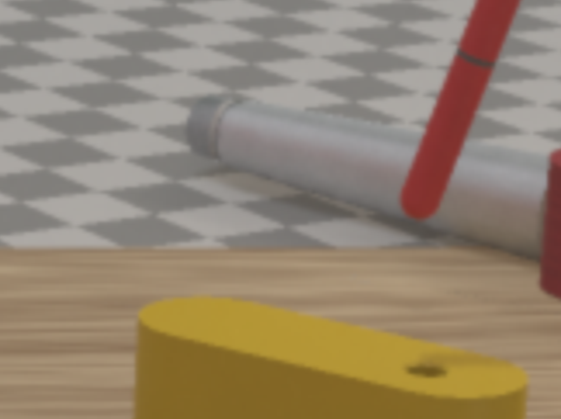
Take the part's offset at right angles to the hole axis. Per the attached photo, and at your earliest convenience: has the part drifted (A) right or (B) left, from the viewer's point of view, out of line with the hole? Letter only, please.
B

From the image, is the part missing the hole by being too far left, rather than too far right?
Yes

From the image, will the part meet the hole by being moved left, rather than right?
No

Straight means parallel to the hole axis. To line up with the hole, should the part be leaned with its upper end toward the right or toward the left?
Its upper end should be leaned toward the left.

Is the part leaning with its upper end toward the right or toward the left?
Its upper end is leaning toward the right.

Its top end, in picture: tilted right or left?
right
